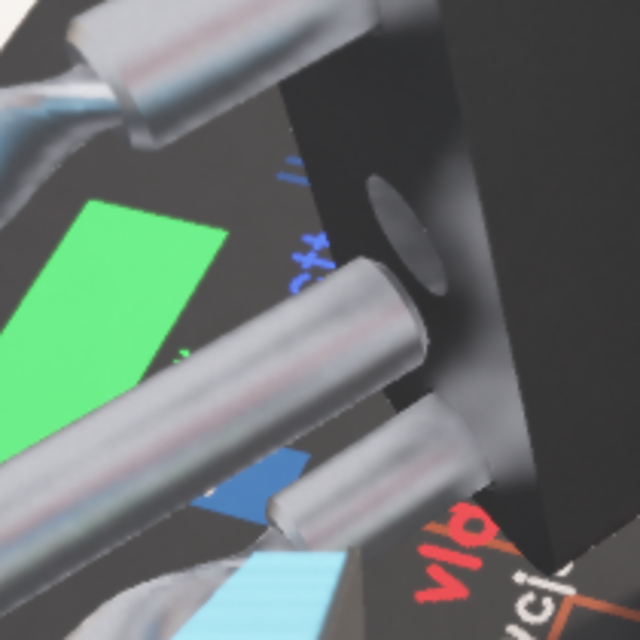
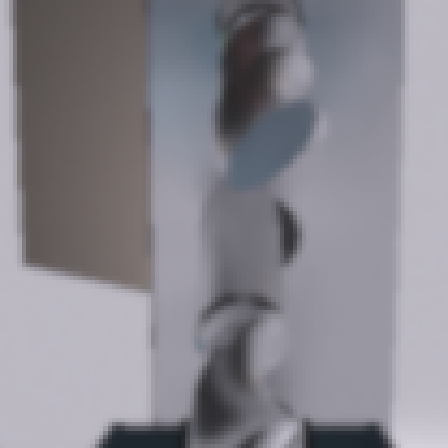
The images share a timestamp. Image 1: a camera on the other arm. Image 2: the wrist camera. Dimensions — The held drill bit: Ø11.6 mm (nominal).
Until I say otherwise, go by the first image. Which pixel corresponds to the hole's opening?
x=406, y=236
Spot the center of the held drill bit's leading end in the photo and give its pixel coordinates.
x=399, y=305
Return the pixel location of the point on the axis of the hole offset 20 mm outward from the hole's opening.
x=224, y=347
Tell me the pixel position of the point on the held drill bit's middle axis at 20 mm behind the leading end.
x=216, y=413
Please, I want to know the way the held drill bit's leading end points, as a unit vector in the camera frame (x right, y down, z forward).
[0.80, -0.51, 0.33]
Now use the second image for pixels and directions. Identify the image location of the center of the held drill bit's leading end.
x=239, y=214
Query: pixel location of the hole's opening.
x=259, y=235
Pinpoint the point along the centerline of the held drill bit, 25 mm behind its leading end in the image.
x=240, y=271
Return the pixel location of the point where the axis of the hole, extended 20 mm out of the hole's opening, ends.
x=260, y=276
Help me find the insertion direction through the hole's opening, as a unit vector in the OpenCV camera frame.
[0.00, -0.34, 0.94]
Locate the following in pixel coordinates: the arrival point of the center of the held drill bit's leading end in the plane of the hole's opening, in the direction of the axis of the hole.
x=239, y=207
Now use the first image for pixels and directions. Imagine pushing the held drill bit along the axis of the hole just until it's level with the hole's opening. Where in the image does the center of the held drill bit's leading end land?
x=432, y=285
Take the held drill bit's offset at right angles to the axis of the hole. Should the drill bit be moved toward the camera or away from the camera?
toward the camera
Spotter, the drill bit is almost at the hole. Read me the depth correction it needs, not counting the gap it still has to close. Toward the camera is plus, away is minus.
+1.6 mm
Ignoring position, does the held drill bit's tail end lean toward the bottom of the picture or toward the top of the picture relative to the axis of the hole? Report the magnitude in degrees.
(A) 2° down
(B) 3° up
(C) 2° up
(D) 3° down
C
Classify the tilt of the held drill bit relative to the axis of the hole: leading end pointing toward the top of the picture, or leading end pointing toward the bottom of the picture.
Down
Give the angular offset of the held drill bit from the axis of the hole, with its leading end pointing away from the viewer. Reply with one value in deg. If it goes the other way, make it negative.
1
